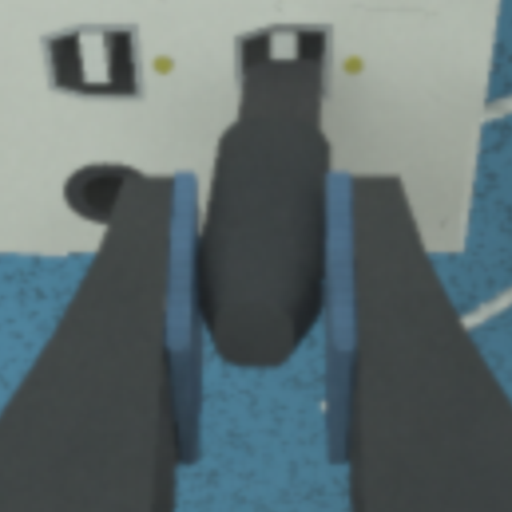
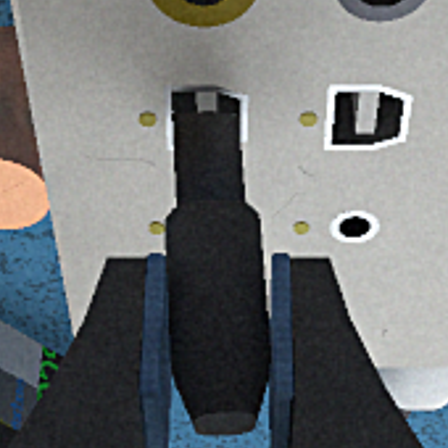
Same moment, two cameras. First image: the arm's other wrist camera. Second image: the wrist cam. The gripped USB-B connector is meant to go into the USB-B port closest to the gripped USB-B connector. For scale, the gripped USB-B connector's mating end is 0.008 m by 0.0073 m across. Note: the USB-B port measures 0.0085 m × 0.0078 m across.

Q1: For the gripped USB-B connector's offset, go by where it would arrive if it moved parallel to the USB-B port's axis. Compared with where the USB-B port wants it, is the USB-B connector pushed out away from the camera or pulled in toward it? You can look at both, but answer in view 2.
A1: Pulled in
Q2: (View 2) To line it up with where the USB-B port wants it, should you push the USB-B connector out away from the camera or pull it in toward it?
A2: Push out
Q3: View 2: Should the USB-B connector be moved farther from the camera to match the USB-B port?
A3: Yes
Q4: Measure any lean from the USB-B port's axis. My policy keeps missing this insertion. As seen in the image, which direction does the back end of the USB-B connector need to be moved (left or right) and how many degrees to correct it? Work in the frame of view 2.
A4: Left, 4 degrees
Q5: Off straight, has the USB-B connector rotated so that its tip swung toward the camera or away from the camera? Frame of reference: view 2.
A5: Toward the camera
